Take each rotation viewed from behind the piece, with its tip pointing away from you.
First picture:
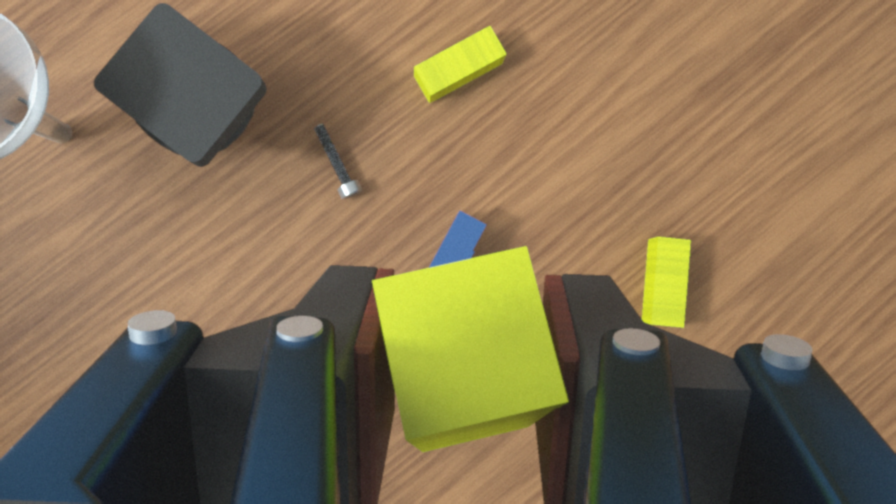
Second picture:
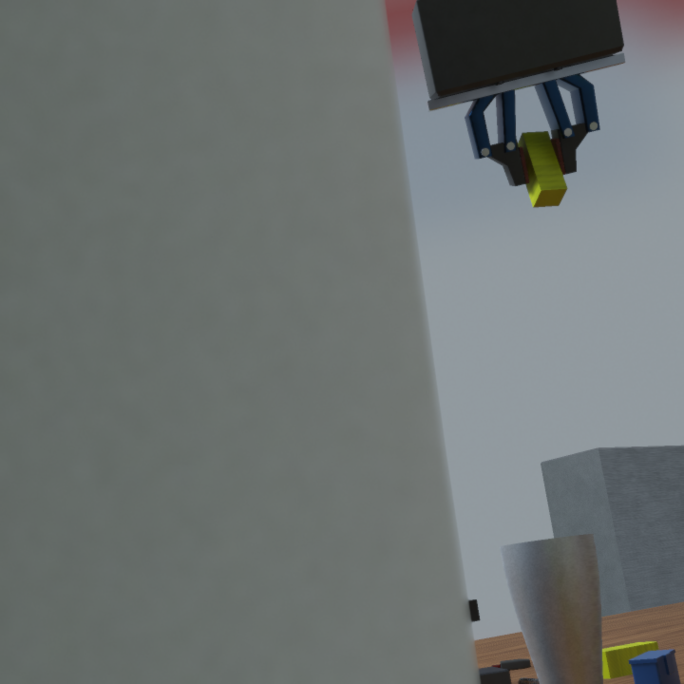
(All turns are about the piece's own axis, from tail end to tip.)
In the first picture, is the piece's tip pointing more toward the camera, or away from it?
Away

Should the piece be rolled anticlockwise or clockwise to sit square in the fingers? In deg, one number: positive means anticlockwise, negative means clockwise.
-15

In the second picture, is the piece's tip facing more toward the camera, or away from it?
Toward

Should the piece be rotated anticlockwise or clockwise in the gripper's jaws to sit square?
Clockwise
